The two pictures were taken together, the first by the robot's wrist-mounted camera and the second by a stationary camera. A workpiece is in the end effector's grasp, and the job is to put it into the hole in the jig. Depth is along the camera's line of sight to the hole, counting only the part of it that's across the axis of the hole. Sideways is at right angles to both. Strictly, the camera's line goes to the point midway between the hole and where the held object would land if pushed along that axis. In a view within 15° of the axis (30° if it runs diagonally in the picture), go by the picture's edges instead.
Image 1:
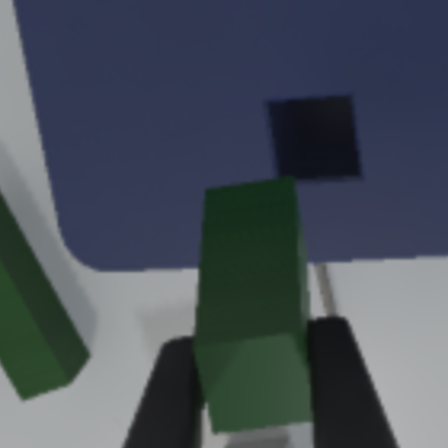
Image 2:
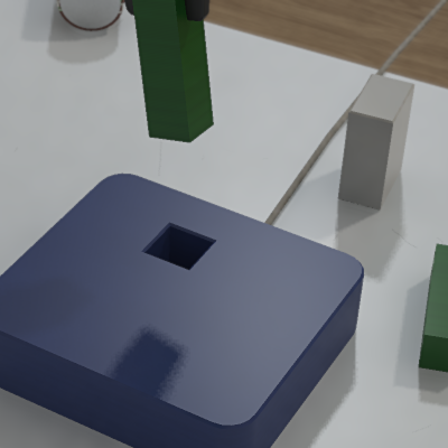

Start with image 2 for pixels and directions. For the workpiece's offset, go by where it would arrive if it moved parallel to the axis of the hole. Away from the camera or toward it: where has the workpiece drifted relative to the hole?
Toward it

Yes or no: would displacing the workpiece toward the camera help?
No

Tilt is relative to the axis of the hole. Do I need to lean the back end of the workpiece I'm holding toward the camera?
Yes.

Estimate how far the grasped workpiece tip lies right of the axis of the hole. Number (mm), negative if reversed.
-0.5

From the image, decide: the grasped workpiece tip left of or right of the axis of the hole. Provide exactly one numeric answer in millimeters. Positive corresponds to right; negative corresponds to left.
-0.5

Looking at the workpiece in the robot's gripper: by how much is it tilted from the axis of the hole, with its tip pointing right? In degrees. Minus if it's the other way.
+8

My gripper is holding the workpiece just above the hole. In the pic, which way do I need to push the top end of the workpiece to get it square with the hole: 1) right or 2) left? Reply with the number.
1

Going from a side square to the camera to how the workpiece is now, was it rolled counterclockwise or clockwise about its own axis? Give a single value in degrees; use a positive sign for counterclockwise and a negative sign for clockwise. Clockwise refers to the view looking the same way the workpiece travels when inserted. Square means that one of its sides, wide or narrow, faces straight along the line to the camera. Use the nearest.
-33

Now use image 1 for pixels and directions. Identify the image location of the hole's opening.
[313, 139]

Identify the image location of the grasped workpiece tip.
[256, 221]

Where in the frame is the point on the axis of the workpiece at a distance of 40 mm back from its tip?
[256, 368]

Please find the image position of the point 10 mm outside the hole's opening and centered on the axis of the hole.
[302, 158]

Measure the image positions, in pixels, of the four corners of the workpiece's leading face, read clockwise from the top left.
[204, 188], [293, 175], [307, 253], [220, 266]

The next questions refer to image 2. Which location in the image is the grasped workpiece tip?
[181, 130]

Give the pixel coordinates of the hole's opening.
[179, 245]

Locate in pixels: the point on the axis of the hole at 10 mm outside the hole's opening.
[180, 219]

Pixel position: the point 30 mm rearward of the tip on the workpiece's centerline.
[170, 28]

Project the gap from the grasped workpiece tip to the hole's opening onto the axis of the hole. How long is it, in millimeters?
42.5 mm

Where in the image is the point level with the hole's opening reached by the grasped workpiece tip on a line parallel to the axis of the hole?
[177, 248]

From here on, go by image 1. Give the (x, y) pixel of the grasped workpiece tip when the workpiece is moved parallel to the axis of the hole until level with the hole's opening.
[311, 132]

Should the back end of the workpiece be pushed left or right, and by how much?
Left, 14°

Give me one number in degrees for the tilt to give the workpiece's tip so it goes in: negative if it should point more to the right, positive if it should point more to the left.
-14°
